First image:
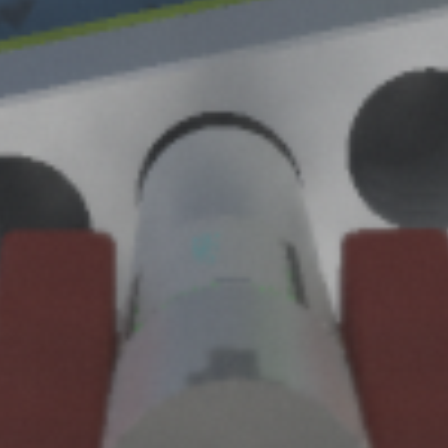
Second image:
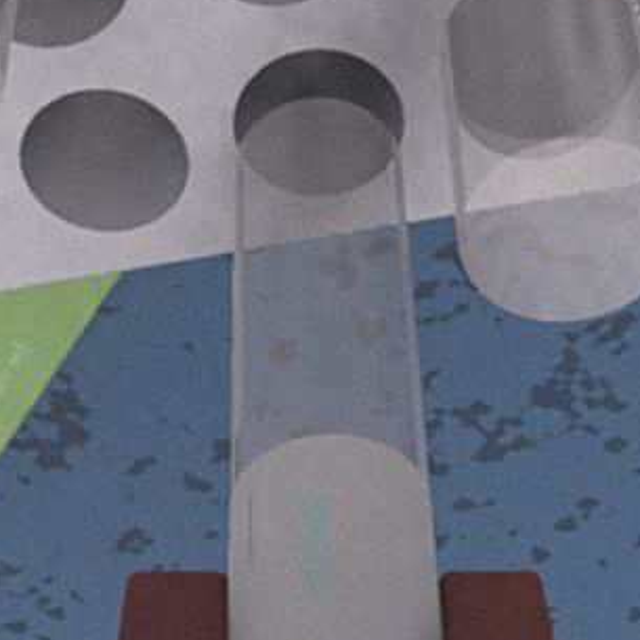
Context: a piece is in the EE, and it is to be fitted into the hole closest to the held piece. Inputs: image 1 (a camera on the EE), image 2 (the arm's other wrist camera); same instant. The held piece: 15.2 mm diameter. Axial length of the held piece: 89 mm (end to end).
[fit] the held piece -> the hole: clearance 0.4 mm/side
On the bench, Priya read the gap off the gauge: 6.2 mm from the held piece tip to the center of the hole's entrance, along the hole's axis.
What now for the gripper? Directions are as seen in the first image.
It's lined up and straight, so guide it straight in.
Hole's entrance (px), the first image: [219, 194]
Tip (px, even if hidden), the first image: [221, 205]
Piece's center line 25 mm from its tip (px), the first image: [224, 262]
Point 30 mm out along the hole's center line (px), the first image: [224, 259]
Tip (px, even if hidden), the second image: [318, 164]
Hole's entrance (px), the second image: [318, 125]
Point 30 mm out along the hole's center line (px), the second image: [324, 334]
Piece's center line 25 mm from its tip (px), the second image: [324, 343]
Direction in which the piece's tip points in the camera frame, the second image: [-0.02, -0.75, 0.66]
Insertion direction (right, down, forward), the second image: [-0.02, -0.75, 0.66]
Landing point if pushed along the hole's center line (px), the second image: [317, 125]
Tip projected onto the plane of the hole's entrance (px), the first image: [220, 193]
